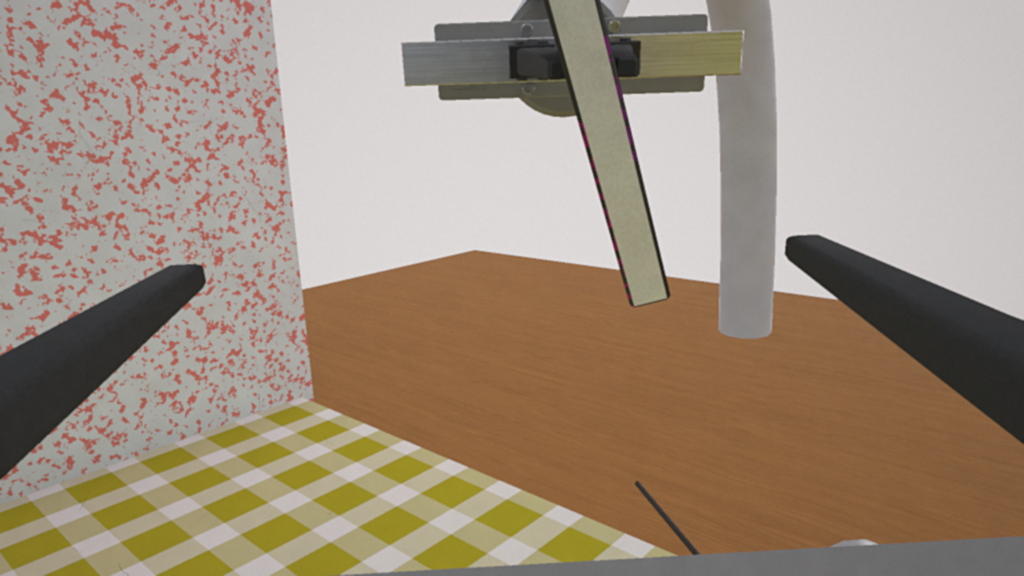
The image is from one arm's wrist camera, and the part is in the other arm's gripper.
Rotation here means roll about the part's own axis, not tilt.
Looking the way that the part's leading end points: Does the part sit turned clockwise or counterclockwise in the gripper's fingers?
clockwise
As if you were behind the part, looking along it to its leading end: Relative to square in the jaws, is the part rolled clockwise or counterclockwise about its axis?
clockwise
